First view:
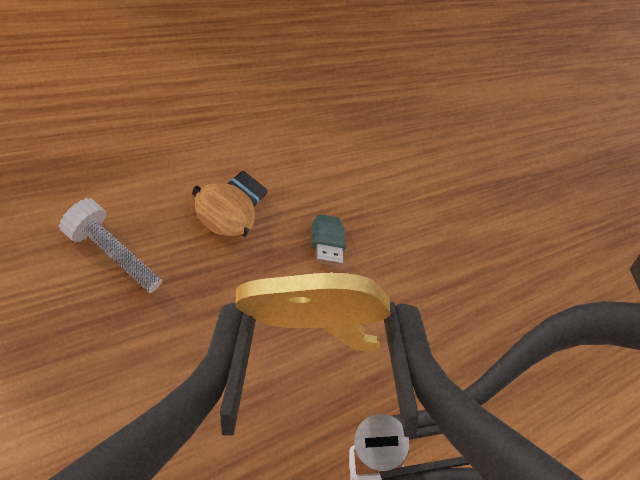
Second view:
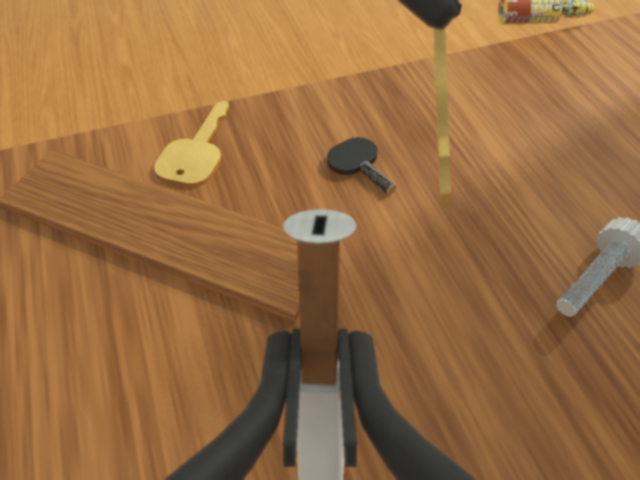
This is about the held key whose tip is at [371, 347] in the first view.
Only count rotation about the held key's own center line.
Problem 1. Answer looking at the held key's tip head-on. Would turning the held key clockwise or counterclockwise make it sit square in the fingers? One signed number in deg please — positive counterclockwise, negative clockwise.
0
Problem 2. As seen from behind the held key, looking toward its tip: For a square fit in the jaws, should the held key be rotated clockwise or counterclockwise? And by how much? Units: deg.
0 deg
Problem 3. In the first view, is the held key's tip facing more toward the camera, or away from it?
away
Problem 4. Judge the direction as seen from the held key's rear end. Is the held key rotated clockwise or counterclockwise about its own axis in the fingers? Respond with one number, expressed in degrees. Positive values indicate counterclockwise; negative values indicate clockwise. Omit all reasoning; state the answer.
0
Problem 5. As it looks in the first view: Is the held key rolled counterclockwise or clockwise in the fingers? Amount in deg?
0 deg
